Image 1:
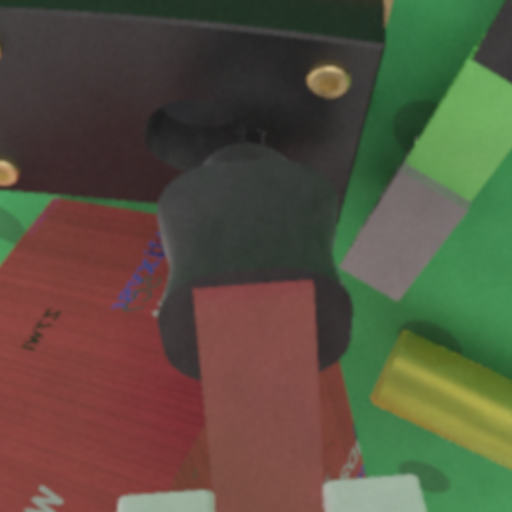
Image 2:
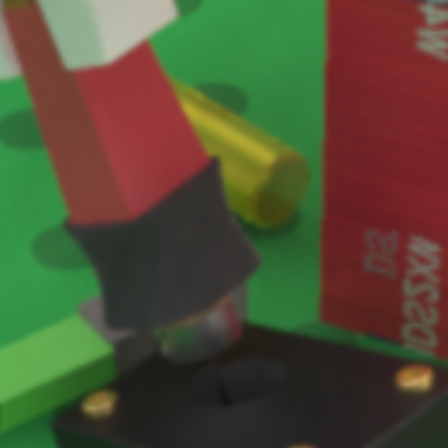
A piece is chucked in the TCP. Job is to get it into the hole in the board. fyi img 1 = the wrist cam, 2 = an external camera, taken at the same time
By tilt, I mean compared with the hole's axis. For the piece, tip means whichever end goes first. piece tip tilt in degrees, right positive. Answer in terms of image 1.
-7
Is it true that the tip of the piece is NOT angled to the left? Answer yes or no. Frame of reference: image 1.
no
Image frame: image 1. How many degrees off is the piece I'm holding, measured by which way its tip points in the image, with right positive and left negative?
-7°
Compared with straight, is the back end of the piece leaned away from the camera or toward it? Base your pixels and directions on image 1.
Toward the camera
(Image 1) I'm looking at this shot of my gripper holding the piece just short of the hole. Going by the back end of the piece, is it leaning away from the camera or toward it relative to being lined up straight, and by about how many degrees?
Toward the camera, 2°
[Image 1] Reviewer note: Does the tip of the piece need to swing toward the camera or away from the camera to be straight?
The tip needs to swing 2° toward the camera.
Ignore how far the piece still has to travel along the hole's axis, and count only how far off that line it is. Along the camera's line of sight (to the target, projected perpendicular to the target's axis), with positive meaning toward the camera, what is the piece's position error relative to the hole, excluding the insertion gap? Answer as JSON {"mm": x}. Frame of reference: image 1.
{"mm": -1.3}
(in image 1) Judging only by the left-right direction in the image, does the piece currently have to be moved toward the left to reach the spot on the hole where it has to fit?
Yes
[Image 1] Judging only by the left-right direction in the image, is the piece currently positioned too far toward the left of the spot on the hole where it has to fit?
No
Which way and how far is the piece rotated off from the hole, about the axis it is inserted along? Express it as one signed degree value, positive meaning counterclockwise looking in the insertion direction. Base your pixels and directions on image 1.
+8°
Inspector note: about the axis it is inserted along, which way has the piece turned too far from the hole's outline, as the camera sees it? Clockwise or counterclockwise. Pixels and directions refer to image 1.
counterclockwise
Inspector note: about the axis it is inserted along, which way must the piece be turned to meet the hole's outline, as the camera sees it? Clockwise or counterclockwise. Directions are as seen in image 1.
clockwise
